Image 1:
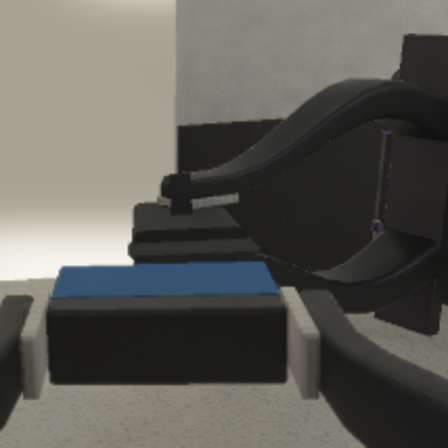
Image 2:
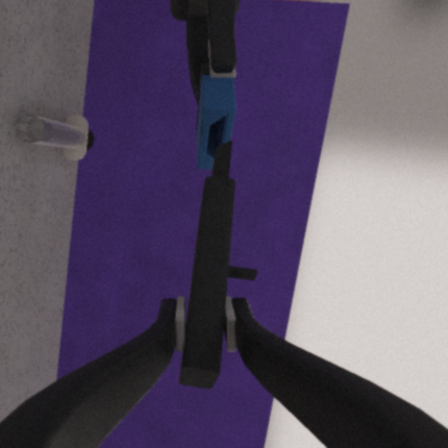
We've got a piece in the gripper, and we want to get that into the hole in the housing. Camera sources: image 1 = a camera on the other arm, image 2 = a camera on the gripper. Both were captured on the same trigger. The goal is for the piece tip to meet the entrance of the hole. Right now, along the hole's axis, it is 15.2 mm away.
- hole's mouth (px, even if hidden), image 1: [161, 296]
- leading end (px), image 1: [194, 266]
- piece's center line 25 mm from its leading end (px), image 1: [187, 246]
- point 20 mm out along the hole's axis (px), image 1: [159, 263]
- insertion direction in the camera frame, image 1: [-0.12, 0.22, -0.97]
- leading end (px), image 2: [220, 161]
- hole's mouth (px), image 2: [215, 141]
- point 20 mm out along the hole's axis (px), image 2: [217, 182]
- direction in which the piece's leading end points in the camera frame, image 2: [0.16, -0.88, 0.46]
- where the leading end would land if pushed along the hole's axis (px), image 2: [218, 129]
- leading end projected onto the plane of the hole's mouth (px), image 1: [199, 291]
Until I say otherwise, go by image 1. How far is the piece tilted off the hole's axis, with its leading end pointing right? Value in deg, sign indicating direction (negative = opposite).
1
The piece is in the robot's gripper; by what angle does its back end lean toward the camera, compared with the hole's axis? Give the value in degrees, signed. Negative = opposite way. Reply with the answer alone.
-7
